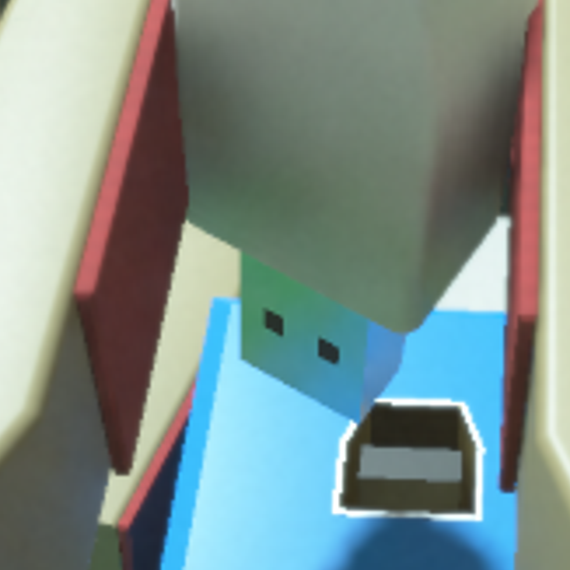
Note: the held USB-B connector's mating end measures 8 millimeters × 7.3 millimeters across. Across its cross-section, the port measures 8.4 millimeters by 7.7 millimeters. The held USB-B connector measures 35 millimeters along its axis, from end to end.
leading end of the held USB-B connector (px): (334, 348)
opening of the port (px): (411, 457)
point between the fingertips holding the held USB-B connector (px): (359, 38)
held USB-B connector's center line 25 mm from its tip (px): (355, 48)
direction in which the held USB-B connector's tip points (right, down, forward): [-0.15, 0.69, 0.71]
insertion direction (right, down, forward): [-0.10, 0.70, 0.71]
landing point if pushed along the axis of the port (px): (337, 453)
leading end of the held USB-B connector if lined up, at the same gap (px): (415, 352)
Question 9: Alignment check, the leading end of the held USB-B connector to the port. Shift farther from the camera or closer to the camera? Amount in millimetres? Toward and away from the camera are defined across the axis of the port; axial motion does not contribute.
closer, 0.4 mm
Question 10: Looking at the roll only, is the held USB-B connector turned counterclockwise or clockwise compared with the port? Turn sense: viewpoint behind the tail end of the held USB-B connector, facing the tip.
clockwise
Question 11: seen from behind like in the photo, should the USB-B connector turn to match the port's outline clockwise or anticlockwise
anticlockwise
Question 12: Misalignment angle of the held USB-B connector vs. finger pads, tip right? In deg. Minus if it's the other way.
-3.1
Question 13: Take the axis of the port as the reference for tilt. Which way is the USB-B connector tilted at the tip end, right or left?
Left
